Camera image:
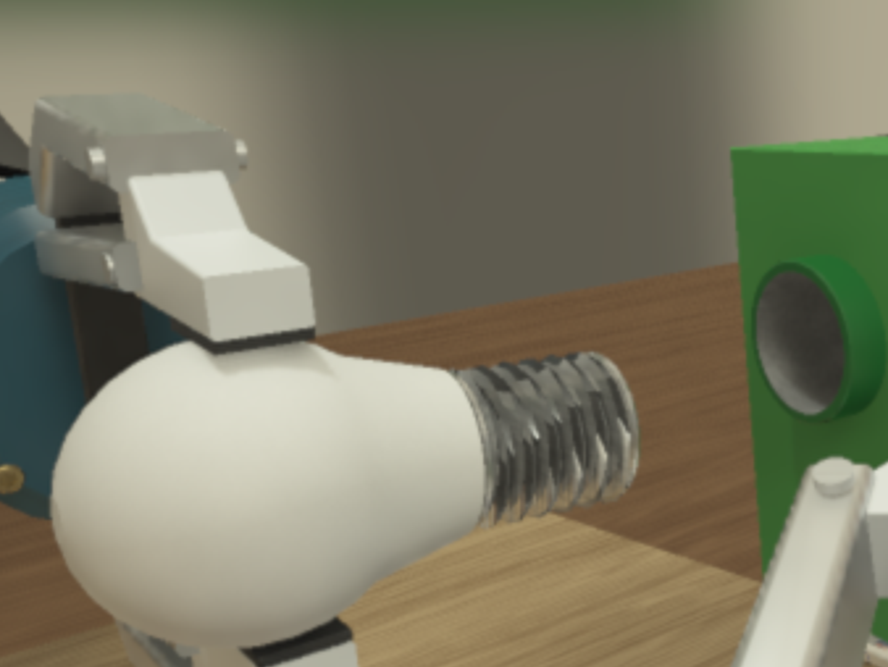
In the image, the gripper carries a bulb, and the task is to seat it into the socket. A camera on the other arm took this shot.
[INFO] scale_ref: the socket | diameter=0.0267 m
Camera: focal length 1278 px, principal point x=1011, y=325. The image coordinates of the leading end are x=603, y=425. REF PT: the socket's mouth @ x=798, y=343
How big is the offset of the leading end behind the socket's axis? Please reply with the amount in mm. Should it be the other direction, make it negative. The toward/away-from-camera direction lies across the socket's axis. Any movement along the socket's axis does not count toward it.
+6.6

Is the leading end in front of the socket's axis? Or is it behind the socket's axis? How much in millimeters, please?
6.6 mm behind

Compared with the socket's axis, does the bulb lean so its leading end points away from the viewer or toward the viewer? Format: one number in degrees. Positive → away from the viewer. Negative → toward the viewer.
+1

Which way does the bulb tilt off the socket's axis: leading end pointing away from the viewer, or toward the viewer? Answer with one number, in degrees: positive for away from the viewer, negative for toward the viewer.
+1
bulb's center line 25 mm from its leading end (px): x=453, y=451
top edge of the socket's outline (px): x=782, y=272
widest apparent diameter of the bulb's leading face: 139 px
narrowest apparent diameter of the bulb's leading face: 67 px
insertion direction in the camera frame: [0.69, -0.16, 0.70]
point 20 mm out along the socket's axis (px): x=705, y=363

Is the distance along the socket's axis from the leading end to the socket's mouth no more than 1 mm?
no
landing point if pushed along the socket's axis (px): x=786, y=381
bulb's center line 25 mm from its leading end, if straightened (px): x=454, y=461
